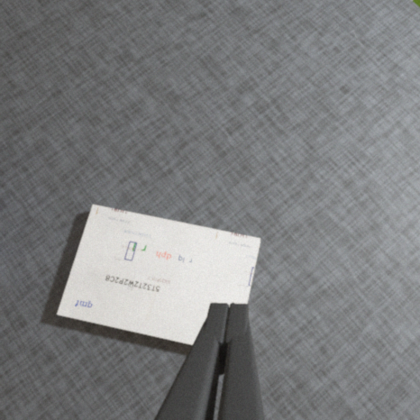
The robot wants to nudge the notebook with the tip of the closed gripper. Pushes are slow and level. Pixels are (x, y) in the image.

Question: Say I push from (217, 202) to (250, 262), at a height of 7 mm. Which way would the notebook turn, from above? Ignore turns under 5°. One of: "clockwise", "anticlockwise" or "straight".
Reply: clockwise

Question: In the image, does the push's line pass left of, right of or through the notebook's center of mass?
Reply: Right of it

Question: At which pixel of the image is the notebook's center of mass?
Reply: (162, 276)

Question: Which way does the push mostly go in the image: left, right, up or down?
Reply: down
